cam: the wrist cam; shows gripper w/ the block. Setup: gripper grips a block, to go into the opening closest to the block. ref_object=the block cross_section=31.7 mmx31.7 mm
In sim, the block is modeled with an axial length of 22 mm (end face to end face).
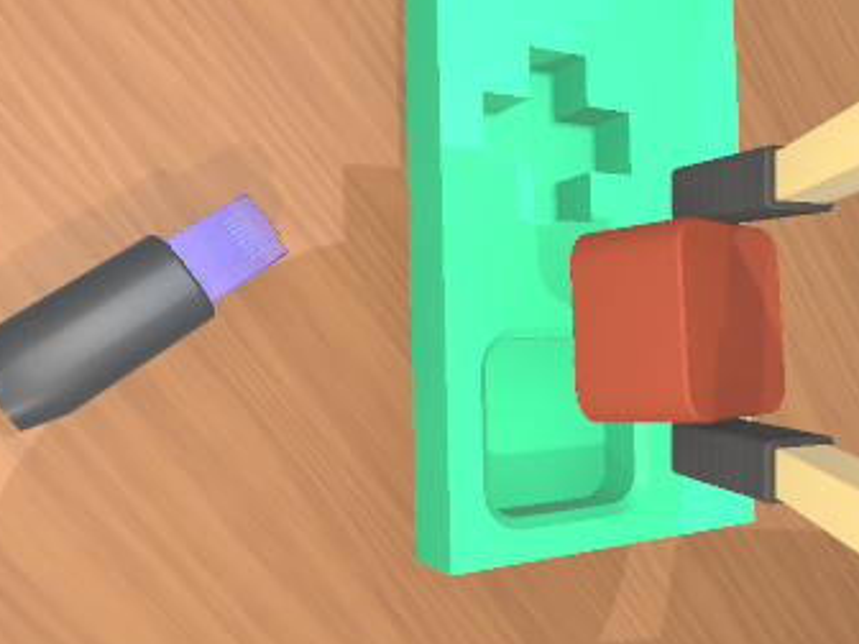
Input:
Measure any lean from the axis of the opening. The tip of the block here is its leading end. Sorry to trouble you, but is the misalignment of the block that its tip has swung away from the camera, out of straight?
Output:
No
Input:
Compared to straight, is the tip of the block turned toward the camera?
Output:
Yes
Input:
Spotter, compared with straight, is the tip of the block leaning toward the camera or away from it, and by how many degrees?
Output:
Toward the camera, 17°
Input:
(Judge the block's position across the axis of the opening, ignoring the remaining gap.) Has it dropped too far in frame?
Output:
No
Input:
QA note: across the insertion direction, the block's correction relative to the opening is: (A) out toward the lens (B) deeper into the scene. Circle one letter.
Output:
A
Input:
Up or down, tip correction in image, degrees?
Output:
Up 2°
